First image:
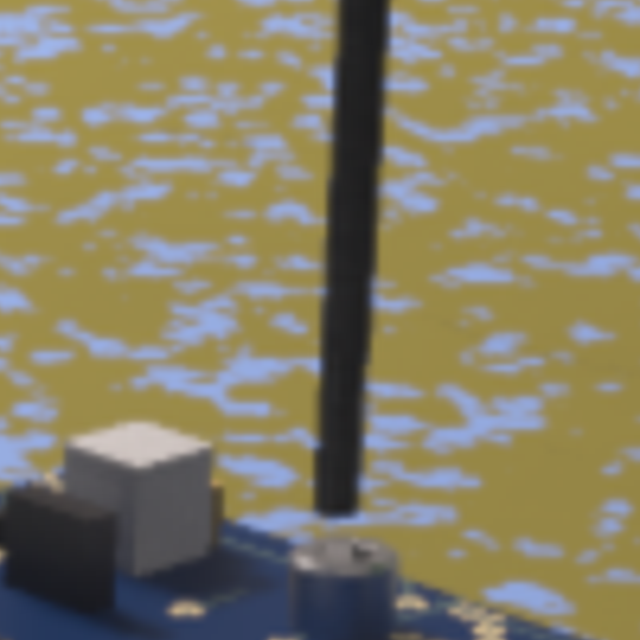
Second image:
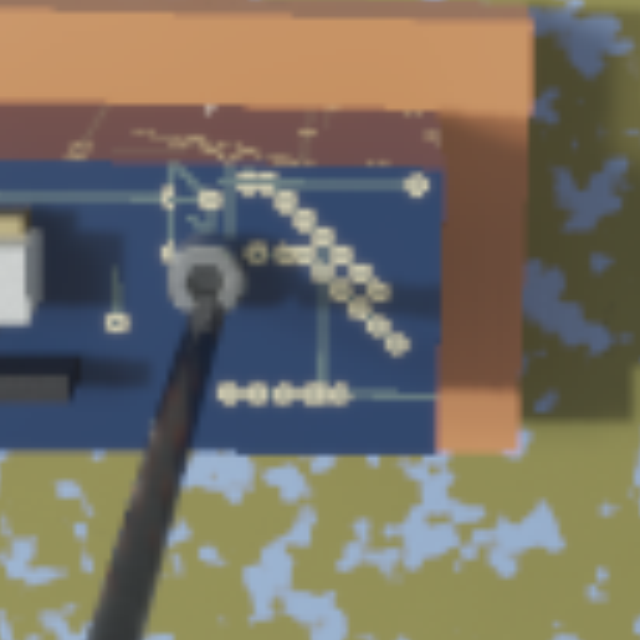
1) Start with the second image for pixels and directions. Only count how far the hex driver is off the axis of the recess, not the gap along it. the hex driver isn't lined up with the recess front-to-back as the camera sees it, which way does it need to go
forward, toward the camera

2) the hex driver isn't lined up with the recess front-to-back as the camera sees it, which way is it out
back, away from the camera

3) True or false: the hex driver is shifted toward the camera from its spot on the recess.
False

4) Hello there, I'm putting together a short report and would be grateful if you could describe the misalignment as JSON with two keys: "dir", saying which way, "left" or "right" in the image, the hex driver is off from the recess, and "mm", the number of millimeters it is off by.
{"dir": "right", "mm": 0.8}

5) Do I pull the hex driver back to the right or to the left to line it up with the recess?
left

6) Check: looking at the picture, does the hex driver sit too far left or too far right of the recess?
Too far right
